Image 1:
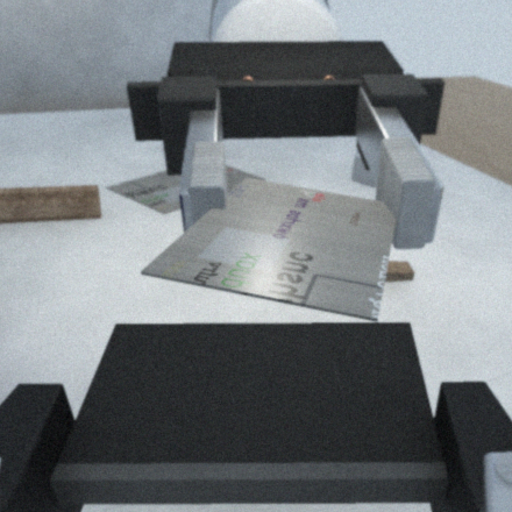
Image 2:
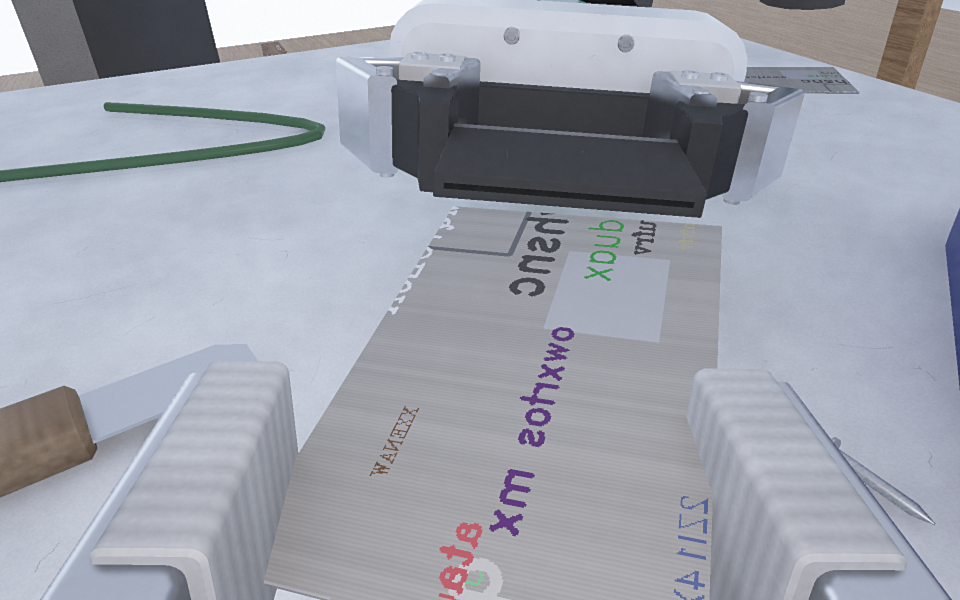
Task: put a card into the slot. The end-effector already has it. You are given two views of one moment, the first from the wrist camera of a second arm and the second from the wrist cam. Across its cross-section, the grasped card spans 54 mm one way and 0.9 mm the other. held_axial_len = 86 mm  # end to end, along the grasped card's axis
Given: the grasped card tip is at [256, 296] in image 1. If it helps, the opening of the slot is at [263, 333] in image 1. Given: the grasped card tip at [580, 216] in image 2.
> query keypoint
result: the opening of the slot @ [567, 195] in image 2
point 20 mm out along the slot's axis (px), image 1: [267, 279]
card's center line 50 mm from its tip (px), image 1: [300, 224]
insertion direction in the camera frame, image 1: [0.00, 0.59, -0.80]
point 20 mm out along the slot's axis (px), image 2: [570, 233]
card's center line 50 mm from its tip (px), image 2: [521, 392]
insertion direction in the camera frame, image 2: [0.08, -0.50, 0.86]
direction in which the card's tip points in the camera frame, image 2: [0.28, -0.60, 0.75]
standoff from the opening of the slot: 12.5 mm
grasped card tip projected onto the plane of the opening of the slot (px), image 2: [577, 194]
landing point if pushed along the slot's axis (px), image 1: [252, 331]
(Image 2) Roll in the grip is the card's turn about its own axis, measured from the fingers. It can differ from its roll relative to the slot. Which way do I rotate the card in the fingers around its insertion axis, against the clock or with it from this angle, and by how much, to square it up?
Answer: With the clock, 7.1°
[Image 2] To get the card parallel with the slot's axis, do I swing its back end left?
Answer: no
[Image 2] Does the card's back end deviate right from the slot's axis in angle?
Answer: no
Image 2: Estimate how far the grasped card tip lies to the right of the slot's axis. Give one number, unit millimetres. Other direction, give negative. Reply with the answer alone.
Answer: 2.2
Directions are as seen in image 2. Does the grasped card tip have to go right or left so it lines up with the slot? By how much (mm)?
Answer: left, 2.2 mm
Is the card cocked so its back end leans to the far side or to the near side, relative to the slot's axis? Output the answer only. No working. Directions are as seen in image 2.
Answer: far side
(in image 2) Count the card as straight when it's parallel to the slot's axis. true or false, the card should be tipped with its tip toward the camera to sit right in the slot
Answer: false
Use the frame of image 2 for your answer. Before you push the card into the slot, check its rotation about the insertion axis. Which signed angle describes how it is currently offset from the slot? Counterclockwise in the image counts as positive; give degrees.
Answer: +6.4°
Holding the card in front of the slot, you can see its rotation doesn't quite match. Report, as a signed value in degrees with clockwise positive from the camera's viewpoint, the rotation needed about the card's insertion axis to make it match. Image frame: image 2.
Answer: +6.4 degrees
